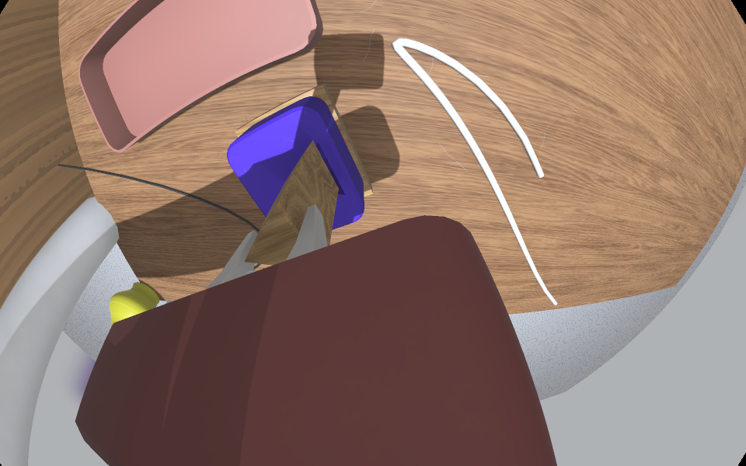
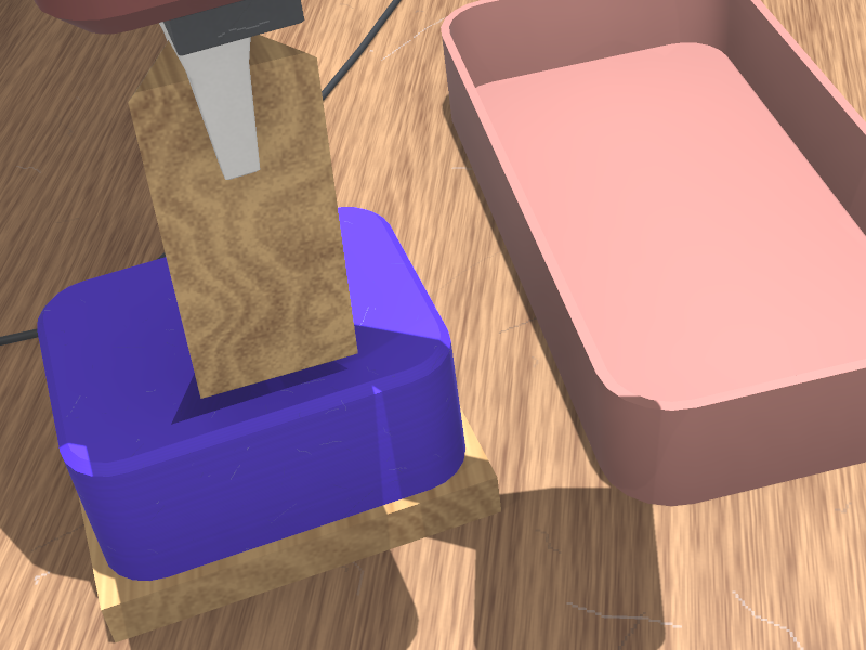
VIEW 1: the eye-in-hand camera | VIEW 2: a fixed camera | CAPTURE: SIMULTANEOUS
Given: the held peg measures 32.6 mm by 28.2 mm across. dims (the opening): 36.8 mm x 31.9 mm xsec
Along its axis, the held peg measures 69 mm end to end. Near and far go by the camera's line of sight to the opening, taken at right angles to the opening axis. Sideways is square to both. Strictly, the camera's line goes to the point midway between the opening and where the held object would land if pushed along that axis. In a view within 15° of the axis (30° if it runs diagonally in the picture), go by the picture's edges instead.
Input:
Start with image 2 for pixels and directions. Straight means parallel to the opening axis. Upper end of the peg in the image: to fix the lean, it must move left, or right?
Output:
left
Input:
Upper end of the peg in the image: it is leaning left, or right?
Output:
right
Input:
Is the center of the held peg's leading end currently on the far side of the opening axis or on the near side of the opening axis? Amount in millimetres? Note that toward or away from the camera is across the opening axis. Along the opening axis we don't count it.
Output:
0.3 mm to the far side
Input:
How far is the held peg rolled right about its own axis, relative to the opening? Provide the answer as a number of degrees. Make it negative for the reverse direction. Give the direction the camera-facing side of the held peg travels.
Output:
+1
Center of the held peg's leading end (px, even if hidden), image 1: [311, 170]
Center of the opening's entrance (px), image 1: [315, 176]
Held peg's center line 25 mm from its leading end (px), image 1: [303, 191]
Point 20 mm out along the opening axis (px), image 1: [310, 193]
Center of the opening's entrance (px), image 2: [248, 363]
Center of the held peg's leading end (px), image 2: [269, 350]
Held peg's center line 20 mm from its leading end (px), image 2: [254, 273]
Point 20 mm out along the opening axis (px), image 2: [228, 288]
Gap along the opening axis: 1.7 mm
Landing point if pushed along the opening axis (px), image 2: [270, 356]
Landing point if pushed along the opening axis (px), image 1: [312, 169]
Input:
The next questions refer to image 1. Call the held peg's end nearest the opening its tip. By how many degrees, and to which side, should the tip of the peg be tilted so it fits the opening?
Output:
2° to the left
